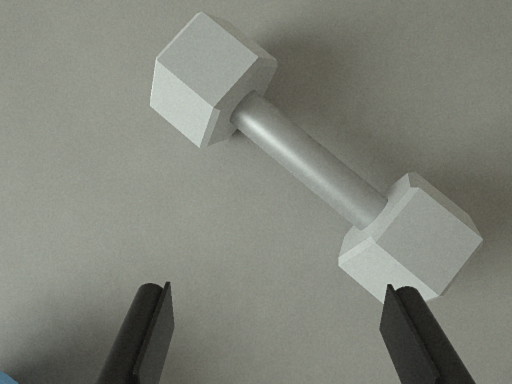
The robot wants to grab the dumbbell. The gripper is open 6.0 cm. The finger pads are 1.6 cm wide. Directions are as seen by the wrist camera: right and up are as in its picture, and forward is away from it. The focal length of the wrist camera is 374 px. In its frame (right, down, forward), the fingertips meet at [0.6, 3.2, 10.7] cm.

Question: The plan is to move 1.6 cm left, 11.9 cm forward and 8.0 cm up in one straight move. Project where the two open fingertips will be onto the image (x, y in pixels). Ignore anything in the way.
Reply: [190, 112] and [289, 114]

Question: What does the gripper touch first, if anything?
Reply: The dumbbell

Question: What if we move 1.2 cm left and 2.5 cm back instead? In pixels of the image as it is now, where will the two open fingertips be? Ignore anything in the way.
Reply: [93, 338] and [367, 341]

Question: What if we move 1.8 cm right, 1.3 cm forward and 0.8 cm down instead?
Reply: [238, 318] and [425, 320]
